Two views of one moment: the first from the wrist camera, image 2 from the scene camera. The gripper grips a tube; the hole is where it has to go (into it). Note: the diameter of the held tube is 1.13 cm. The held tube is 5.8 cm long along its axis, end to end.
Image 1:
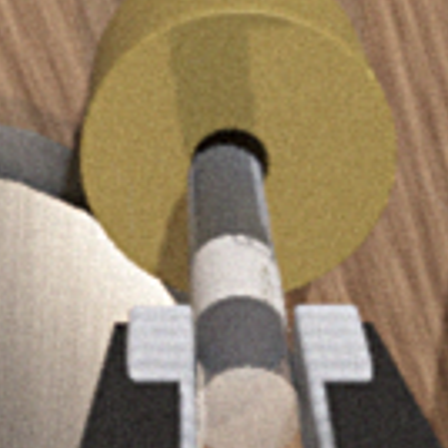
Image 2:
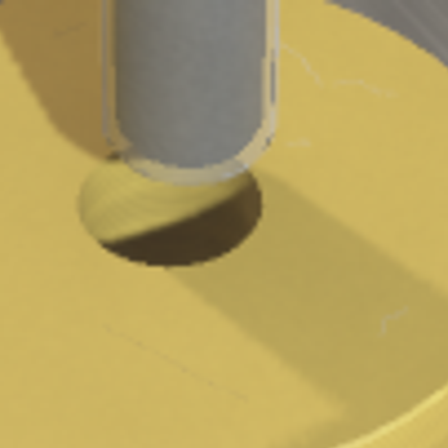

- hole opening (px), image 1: [230, 164]
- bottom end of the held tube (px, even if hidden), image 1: [223, 178]
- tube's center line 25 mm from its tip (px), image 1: [232, 261]
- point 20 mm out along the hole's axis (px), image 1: [237, 225]
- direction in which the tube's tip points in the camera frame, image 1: [0.00, -0.27, 0.96]
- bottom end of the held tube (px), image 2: [188, 132]
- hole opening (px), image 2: [170, 203]
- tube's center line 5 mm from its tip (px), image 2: [189, 72]
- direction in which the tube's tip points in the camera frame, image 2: [0.03, 0.61, 0.79]
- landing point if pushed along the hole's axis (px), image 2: [188, 198]
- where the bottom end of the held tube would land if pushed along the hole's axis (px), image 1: [222, 162]
